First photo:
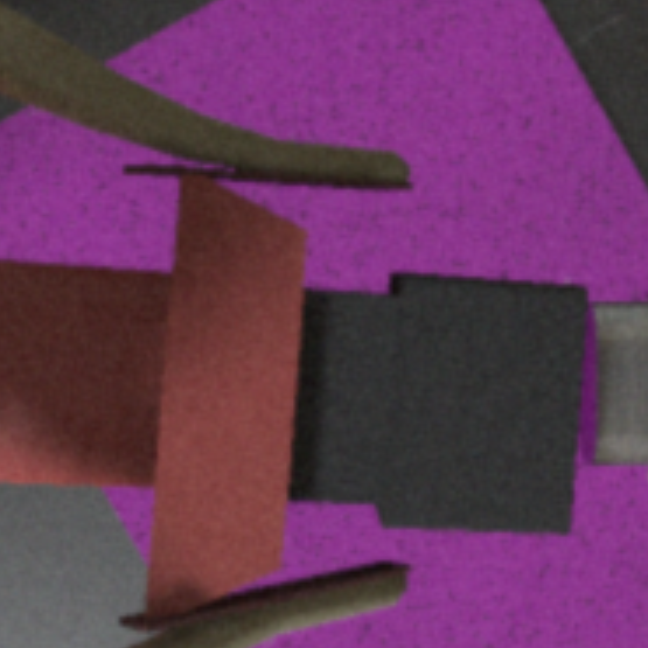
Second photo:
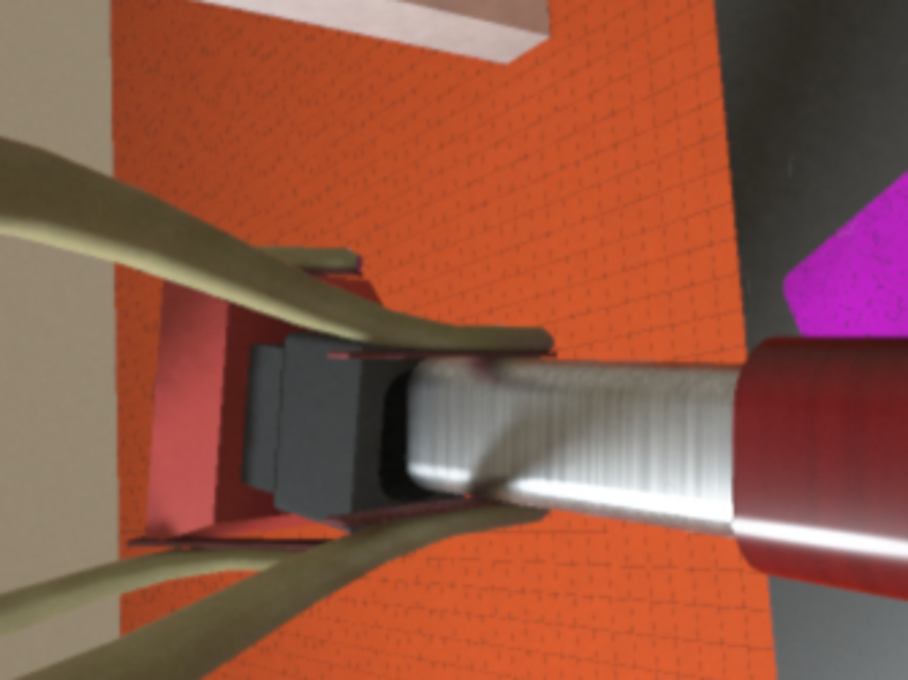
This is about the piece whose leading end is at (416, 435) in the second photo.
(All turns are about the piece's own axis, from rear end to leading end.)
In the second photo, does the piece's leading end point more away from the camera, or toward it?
Toward
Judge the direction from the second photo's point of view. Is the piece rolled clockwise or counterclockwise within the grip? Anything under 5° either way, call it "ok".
ok
